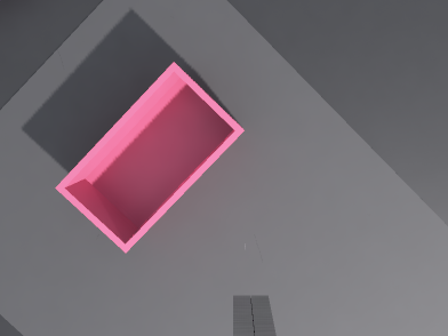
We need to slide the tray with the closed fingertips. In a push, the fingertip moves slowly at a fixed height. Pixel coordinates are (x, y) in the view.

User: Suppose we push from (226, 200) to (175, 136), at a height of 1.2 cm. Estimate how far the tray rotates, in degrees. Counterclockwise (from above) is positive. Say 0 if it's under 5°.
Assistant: 34

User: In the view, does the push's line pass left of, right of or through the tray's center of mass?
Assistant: Right of it

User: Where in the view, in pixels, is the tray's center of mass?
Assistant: (156, 155)

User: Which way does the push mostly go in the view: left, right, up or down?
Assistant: up
